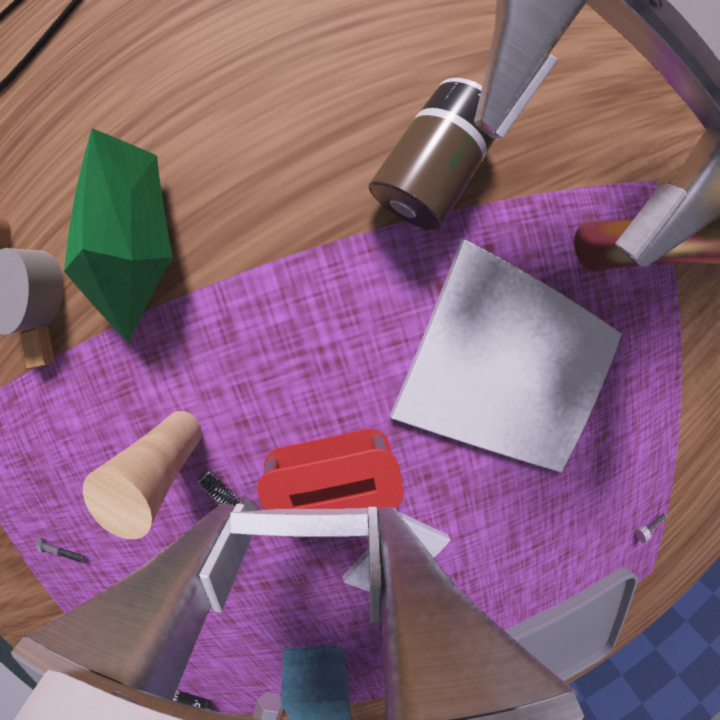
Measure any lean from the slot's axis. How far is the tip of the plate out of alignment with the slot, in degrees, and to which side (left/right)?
6 degrees, right
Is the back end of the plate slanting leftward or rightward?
It slants leftward.
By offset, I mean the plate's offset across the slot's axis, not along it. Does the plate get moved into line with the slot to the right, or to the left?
right
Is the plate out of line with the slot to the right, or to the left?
left
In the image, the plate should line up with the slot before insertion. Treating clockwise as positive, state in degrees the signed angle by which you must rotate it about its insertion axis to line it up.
-11°
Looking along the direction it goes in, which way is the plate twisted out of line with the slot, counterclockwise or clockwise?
It's twisted 11° clockwise out of line.
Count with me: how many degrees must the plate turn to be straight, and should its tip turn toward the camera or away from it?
33 degrees, toward the camera.
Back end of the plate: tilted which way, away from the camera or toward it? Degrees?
Toward the camera, 33°
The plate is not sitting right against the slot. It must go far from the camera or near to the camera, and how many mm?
Near to the camera, by 2 mm.
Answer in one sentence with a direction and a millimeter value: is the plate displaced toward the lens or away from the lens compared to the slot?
It is displaced 2 mm away from the lens.
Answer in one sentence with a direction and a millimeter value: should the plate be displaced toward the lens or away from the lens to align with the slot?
It should be displaced 2 mm toward the lens.
